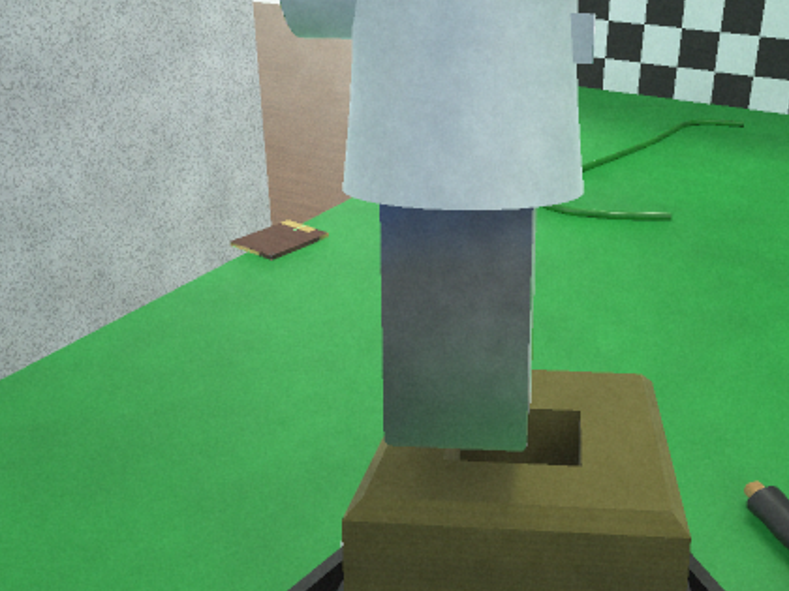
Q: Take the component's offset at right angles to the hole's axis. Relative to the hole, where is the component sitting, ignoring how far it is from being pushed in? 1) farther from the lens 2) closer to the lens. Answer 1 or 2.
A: 2
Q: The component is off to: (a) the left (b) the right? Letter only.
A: a
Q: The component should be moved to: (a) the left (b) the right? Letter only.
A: b
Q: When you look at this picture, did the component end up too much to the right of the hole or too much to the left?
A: left
